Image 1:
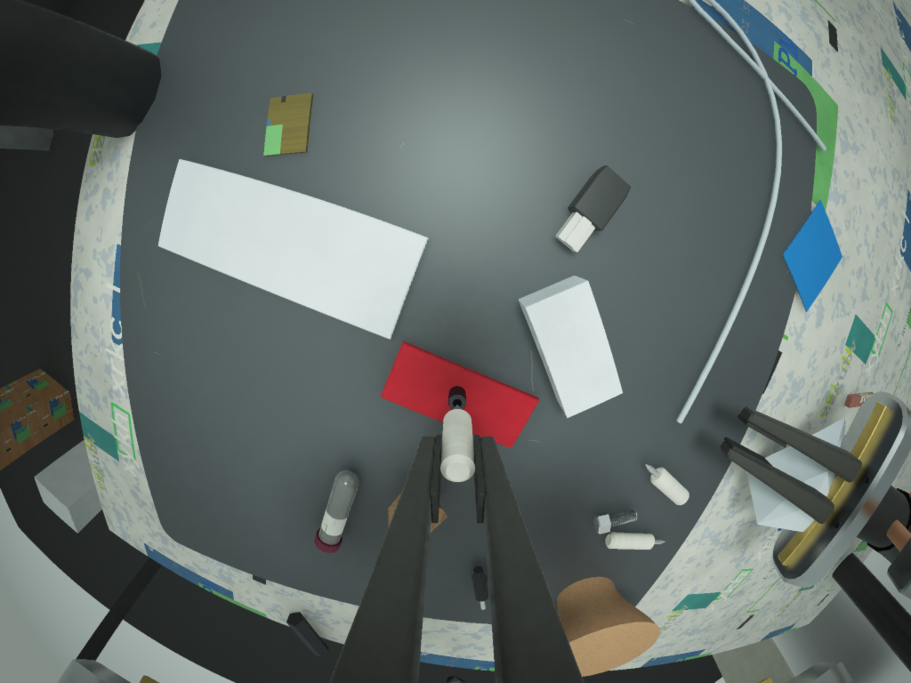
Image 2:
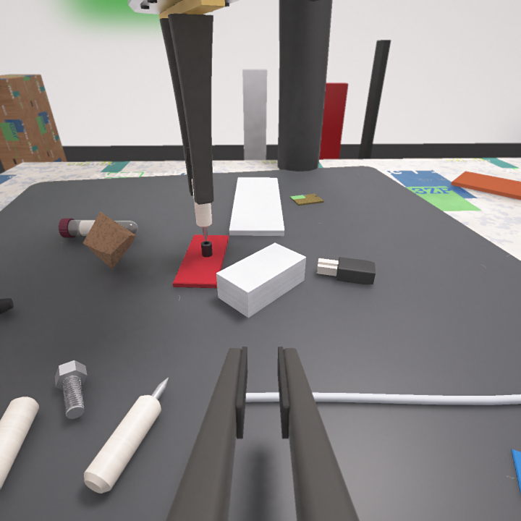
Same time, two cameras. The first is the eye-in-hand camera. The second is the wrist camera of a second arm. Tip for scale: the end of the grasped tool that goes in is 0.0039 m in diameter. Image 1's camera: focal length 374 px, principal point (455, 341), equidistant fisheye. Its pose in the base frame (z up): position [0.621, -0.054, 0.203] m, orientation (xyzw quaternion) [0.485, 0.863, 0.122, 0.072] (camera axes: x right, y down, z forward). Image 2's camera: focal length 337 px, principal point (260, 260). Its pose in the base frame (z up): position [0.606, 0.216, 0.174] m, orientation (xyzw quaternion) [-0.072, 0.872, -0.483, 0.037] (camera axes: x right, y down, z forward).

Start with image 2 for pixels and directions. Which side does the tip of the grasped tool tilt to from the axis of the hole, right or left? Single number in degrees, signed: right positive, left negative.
0
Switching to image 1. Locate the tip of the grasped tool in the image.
(457, 405)
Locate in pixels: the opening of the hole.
(457, 403)
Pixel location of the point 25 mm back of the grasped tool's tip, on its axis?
(457, 431)
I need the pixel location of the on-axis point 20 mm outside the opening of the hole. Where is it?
(457, 423)
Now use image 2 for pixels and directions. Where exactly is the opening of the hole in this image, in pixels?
(206, 243)
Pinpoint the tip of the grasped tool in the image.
(205, 241)
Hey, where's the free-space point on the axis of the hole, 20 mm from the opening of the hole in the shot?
(204, 220)
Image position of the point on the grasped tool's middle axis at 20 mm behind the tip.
(203, 218)
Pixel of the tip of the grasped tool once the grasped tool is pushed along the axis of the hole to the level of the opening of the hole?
(206, 243)
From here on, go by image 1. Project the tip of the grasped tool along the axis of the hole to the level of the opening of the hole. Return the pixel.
(457, 403)
